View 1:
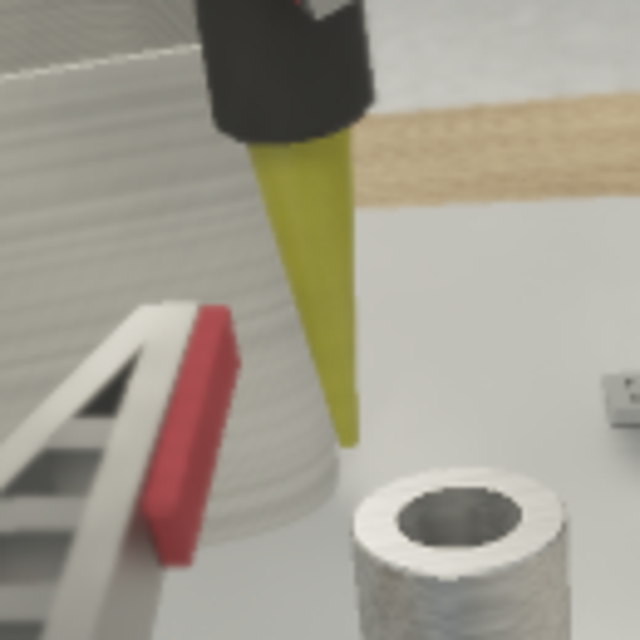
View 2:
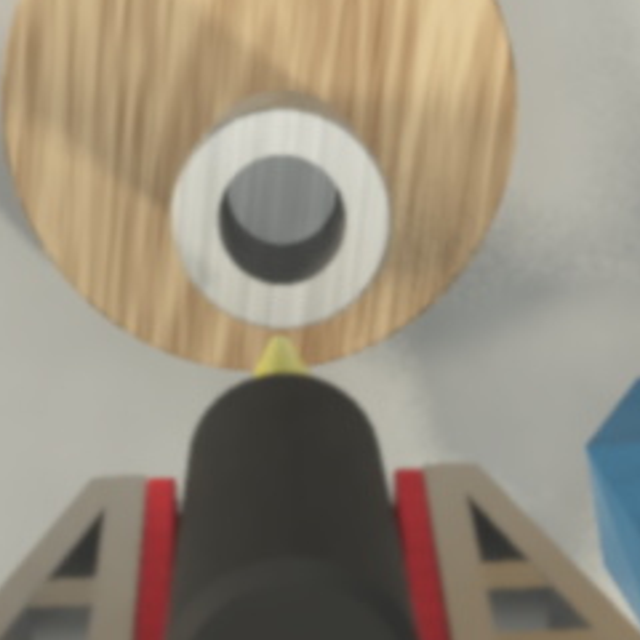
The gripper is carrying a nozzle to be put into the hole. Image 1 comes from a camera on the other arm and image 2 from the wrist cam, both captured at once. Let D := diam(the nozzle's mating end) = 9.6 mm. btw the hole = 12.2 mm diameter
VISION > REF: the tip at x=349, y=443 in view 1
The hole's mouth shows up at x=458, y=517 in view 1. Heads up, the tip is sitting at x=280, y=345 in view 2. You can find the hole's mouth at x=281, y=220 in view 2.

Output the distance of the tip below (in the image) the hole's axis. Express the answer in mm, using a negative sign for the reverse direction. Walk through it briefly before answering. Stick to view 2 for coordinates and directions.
Tip at x=280, y=345, hole at x=281, y=220
Gap along the axis ≈ 10.0 mm
Pushed straight in, it lands at x=280, y=326
Its miss has a component of 105.6 px toward the bottom of the picture
Scale that way ≈ 10.57 px/mm
Offset = 105.6 / 10.57 = 10.0 mm
Answer: 10.0
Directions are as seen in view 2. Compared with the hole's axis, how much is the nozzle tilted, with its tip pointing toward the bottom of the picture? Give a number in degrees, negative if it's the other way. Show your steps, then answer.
Tip at x=280, y=345
50 mm back along its center line: x=288, y=561
If it were straight, that would be at x=279, y=499
The difference has a component of 62.9 px toward the bottom of the picture
At about 15.59 px/mm, that's 62.9 / 15.59 = 4.0 mm
Its back end leans asin(4.0 / 50) = 5° that way, so its tip points toward the top of the picture
Answer: -5
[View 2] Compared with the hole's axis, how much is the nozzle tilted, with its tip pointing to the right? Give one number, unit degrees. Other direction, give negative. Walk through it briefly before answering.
Tip at x=280, y=345
50 mm back along its center line: x=288, y=561
If it were straight, that would be at x=279, y=499
The difference has a component of 8.6 px to the right
At about 16.33 px/mm, that's 8.6 / 16.33 = 0.5 mm
Its back end leans asin(0.5 / 50) = 1° that way, so its tip points to the left
Answer: -1
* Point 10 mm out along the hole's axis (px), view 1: x=452, y=423
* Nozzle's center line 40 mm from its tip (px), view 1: x=281, y=21
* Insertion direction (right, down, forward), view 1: [-0.01, 0.90, 0.43]
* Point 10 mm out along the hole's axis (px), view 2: x=282, y=233
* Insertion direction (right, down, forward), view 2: [-0.02, -0.31, 0.95]
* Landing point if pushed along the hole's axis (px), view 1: x=358, y=538
